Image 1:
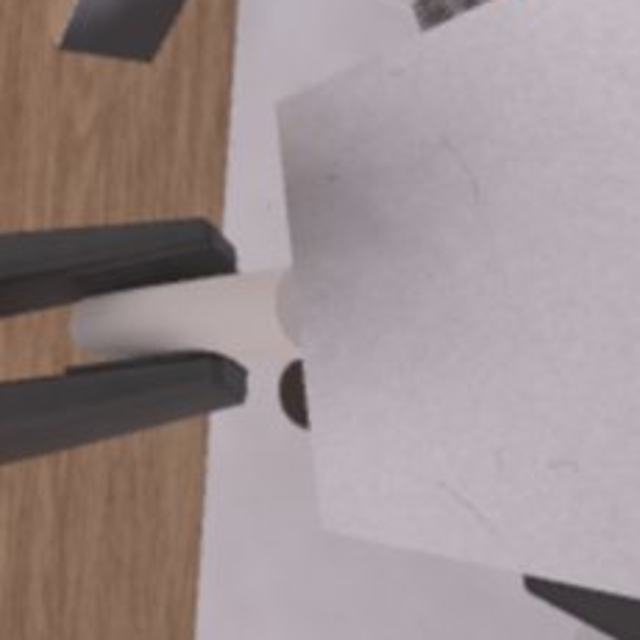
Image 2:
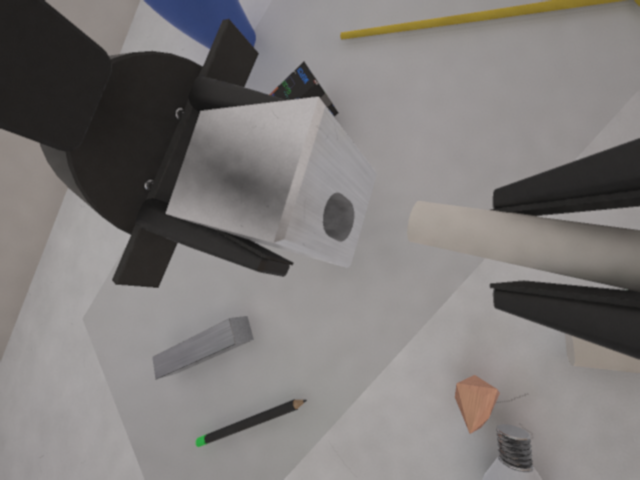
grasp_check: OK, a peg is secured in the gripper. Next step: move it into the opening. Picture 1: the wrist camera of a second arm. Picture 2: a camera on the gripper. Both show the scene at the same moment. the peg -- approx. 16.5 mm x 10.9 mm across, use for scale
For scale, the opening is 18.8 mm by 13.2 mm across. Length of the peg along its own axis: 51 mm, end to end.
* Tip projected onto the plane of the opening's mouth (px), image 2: [349, 211]
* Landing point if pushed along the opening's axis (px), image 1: [487, 291]
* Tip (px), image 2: [418, 222]
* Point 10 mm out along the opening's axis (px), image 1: [368, 271]

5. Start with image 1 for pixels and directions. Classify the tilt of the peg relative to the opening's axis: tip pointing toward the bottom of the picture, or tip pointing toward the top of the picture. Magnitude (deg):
Down, 2 degrees

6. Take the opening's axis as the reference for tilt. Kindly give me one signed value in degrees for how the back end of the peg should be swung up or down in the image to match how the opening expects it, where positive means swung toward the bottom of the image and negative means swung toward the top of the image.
+2°
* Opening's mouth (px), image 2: [340, 218]
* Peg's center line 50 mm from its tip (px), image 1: [109, 328]

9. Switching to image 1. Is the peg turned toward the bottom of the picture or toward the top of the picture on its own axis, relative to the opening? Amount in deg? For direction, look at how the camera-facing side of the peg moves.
Up, 13 degrees
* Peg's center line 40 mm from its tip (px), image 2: [627, 259]
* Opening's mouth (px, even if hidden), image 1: [452, 257]
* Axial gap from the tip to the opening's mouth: 21 mm
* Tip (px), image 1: [323, 311]

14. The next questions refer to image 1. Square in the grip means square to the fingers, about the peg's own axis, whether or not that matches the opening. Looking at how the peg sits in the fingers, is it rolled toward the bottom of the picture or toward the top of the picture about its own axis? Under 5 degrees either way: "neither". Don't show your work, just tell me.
neither

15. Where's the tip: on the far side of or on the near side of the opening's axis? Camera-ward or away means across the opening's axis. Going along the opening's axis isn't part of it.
Far side

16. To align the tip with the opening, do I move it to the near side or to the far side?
Near side
